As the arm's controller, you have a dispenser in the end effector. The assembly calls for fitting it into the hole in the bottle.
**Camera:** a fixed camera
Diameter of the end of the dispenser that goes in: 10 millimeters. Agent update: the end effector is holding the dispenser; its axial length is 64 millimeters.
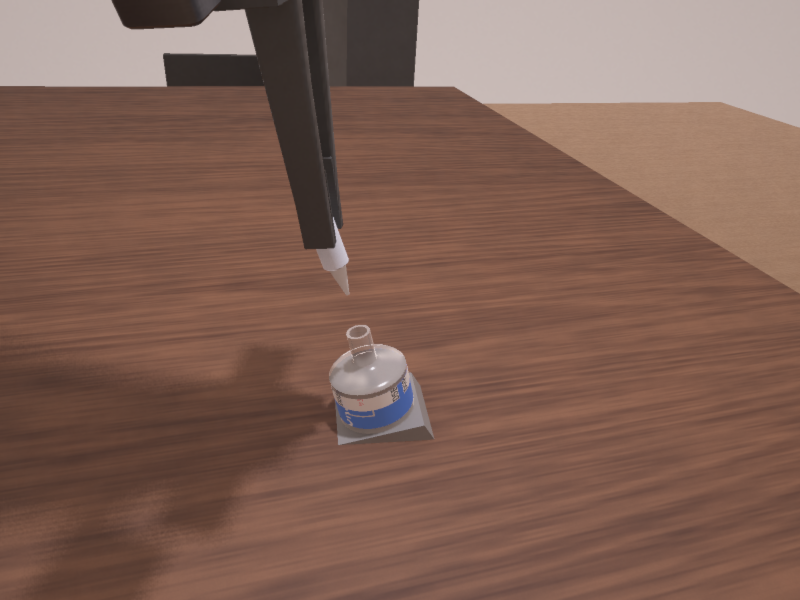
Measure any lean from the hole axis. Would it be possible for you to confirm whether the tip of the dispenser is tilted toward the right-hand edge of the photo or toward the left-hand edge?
It is tilted toward the right-hand edge.

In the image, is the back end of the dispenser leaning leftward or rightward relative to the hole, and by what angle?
Leftward, 6°

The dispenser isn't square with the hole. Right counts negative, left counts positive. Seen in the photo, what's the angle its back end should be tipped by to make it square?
-6°
